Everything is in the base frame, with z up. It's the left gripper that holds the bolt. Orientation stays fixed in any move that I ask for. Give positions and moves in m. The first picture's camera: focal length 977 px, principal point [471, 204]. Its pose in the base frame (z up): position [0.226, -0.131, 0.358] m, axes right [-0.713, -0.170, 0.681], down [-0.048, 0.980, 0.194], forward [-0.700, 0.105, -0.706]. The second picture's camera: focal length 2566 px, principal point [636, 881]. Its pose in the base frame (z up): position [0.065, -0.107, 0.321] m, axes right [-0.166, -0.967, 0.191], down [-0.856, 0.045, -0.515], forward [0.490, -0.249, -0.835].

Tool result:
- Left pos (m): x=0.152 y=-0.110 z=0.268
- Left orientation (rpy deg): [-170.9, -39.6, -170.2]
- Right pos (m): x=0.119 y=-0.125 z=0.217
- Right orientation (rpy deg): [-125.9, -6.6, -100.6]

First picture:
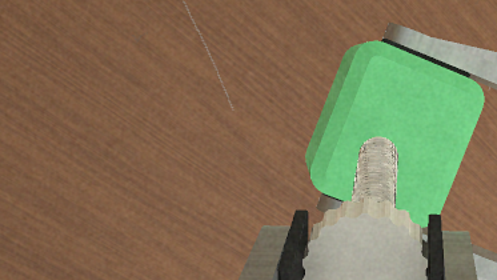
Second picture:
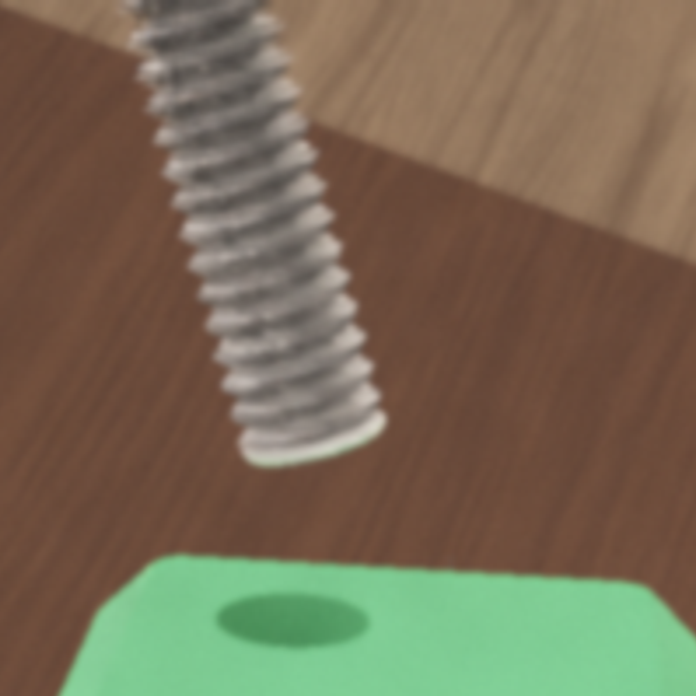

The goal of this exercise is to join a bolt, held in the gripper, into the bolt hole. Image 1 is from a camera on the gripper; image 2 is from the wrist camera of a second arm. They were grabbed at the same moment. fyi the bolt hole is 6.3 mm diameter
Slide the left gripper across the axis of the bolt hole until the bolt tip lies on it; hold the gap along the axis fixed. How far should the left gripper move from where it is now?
x=-0.001 y=0.001 z=0.000

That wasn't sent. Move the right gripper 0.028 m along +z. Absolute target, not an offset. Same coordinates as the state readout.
x=0.119 y=-0.125 z=0.245

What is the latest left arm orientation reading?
[-170.9, -39.6, -170.2]
